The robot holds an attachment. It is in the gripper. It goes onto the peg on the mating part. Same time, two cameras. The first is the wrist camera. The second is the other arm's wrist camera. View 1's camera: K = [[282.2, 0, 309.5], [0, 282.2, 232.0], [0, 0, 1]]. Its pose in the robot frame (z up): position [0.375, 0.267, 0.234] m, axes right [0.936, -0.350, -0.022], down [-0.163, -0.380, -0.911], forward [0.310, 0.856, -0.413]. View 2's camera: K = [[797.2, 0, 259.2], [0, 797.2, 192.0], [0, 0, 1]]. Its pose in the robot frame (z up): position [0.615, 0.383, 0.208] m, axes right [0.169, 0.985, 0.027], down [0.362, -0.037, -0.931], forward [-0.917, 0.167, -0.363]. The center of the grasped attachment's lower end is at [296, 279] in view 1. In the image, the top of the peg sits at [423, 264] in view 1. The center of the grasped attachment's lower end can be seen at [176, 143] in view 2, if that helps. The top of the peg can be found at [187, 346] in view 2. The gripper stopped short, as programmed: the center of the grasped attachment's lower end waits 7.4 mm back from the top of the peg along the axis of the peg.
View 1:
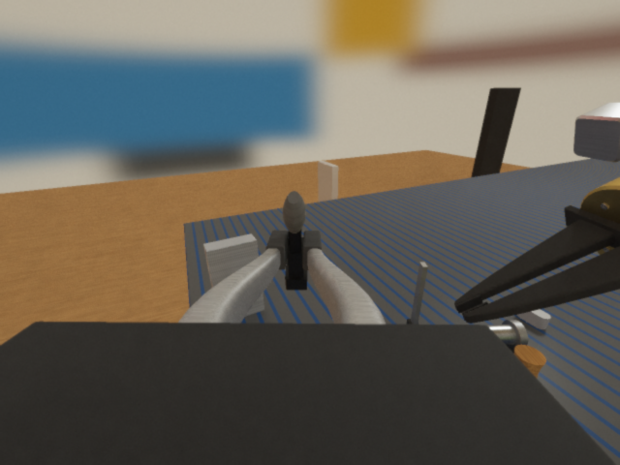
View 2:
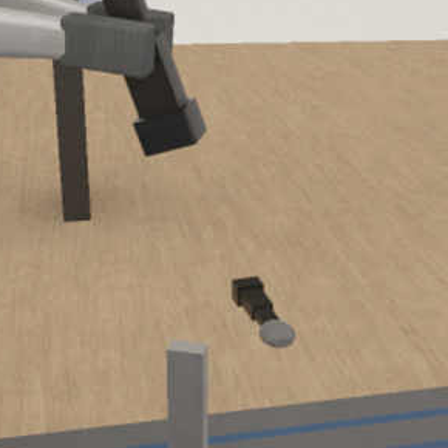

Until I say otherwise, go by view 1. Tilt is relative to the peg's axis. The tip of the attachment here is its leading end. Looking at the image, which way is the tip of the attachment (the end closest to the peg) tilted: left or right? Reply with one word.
left
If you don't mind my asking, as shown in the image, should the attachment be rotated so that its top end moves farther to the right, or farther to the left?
Its top end should move 6° farther to the left.
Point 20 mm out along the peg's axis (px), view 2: [186, 237]
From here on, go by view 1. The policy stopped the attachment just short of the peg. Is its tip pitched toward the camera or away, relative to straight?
Its tip is pitched away from the camera.
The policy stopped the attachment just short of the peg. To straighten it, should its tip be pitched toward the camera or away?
Its tip should be pitched toward the camera.
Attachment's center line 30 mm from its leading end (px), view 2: [136, 34]
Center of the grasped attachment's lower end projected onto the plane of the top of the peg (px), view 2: [177, 170]
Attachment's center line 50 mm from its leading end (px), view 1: [294, 211]
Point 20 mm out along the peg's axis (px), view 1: [428, 237]
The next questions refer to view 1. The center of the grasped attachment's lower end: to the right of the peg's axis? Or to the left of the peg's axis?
Left
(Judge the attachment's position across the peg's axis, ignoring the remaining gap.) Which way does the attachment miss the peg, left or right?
left
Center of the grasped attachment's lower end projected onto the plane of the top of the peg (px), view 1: [297, 290]
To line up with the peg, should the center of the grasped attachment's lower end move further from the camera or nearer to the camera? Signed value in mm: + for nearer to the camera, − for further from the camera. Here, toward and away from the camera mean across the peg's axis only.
-42.7
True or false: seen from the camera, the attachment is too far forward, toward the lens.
True
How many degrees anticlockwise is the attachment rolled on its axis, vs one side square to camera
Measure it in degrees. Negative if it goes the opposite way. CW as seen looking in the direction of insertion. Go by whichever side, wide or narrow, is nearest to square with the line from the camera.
-4
